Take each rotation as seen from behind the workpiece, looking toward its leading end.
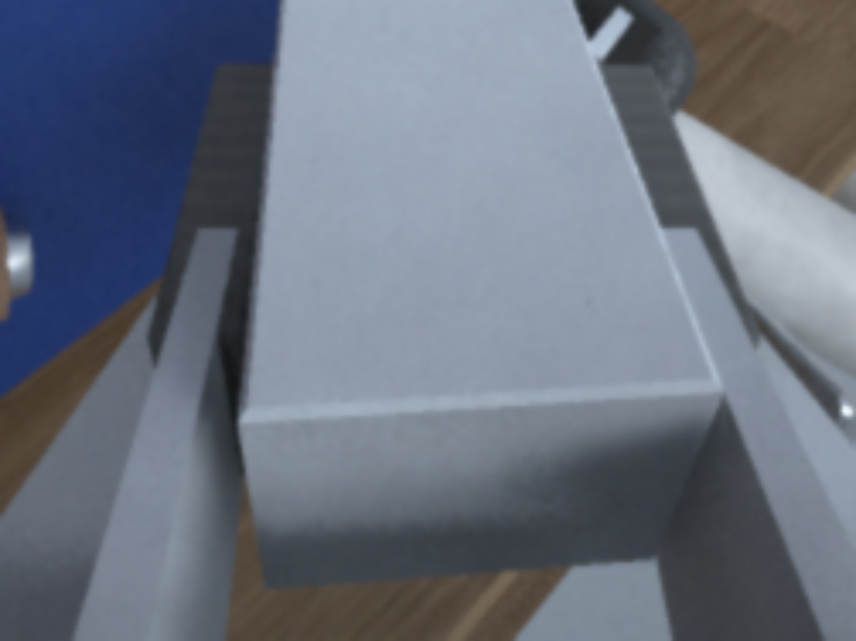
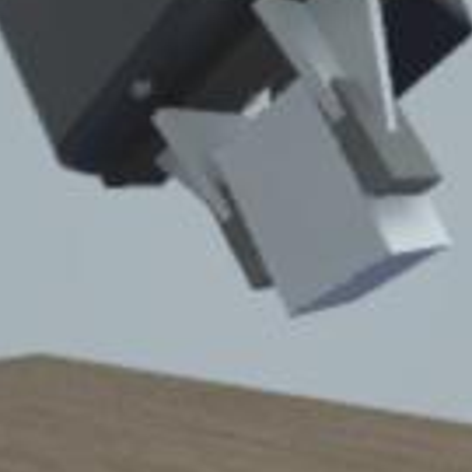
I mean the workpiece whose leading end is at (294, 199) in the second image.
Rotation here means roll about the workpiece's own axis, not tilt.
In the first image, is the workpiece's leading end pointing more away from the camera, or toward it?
away

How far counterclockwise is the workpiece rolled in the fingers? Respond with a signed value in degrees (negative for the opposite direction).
3
